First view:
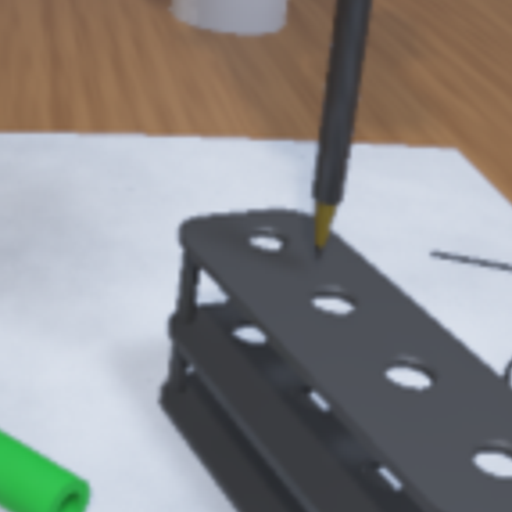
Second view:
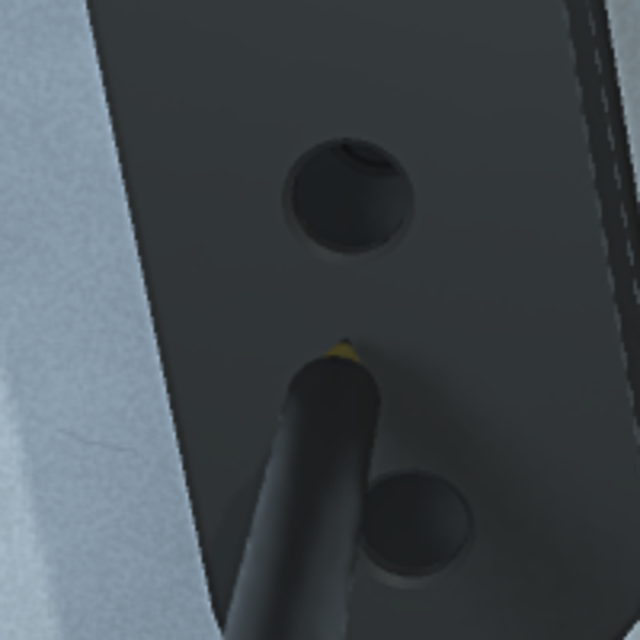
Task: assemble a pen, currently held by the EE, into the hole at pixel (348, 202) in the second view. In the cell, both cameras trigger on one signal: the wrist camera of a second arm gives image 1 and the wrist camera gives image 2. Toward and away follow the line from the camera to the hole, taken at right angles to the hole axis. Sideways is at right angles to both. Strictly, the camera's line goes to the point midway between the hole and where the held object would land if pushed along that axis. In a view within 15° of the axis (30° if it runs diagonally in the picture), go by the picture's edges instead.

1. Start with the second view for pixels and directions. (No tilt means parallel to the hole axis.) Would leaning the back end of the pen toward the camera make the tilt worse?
Yes

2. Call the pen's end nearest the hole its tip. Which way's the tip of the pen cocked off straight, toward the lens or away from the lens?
Away

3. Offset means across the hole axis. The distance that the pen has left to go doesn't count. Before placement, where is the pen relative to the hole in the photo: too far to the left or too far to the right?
It's too far to the right.

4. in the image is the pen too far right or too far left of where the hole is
too far right

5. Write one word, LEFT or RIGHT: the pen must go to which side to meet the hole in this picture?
LEFT

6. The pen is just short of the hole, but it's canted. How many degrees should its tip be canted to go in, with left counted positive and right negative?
-2.1°

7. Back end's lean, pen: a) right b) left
a

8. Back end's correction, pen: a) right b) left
b

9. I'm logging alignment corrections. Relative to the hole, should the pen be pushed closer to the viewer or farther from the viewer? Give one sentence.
It should be pushed closer to the viewer.
